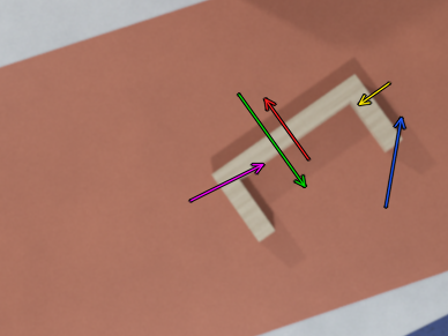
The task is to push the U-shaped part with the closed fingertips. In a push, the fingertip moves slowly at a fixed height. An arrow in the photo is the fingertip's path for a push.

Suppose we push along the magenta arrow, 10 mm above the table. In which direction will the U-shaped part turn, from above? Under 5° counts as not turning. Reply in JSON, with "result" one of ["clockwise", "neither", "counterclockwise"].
{"result": "neither"}
